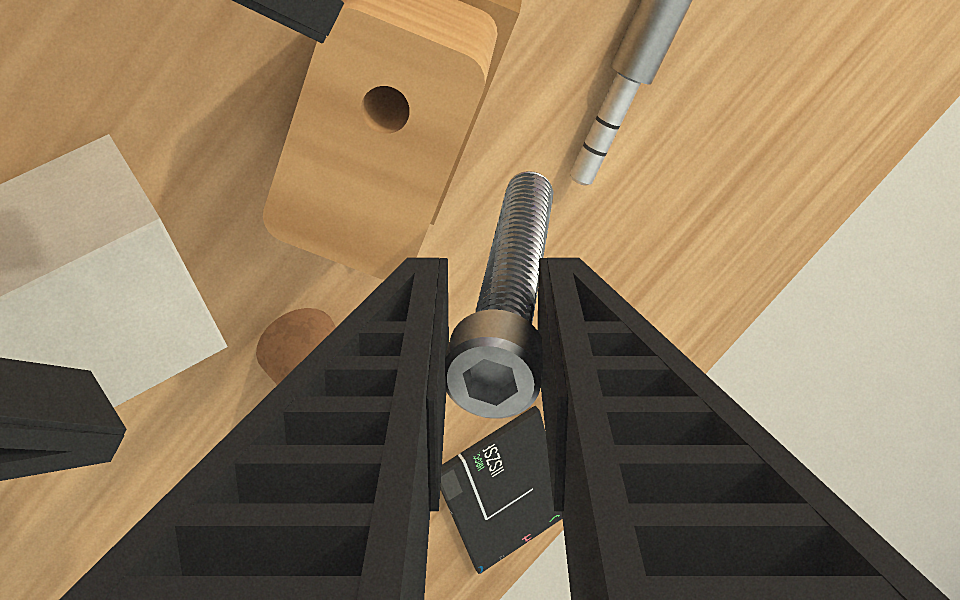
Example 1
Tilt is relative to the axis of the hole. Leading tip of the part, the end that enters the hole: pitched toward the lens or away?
Toward the lens
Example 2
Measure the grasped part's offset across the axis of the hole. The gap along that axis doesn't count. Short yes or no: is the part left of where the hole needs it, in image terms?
No
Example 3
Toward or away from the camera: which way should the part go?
Toward the camera
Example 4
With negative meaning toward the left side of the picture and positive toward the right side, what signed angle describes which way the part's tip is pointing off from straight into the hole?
+2°
